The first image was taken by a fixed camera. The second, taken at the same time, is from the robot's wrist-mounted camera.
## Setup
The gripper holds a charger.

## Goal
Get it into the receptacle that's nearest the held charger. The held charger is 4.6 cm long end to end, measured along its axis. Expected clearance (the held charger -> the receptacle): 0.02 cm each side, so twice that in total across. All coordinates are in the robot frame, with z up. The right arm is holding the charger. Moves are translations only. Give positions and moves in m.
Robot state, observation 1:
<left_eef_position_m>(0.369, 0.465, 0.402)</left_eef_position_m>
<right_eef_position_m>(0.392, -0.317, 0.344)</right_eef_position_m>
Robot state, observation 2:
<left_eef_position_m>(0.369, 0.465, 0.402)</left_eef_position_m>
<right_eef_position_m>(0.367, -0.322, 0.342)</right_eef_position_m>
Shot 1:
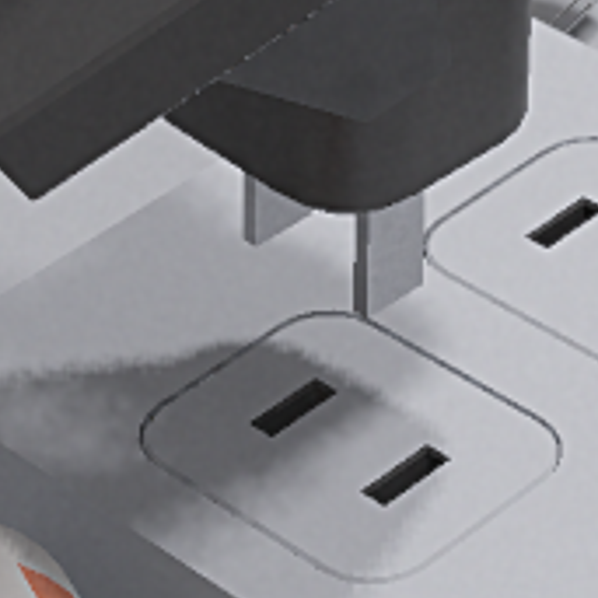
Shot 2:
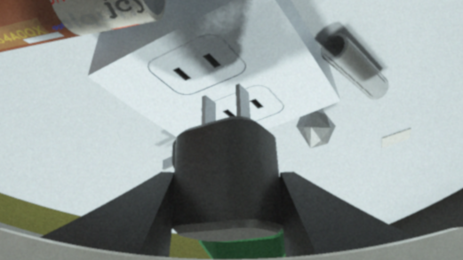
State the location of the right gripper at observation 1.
(0.392, -0.317, 0.344)
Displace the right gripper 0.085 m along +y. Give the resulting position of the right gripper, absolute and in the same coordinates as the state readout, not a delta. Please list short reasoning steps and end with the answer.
Now at (0.367, -0.322, 0.342)
Move by (0.000, 0.085, 0.000)
x: 0.367 + 0.000 = 0.367
y: -0.322 + 0.085 = -0.237
z: 0.342 + 0.000 = 0.342
Answer: (0.367, -0.237, 0.342)
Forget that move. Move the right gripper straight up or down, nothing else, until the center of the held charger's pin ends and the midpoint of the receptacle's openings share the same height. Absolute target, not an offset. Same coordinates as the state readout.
(0.367, -0.322, 0.332)
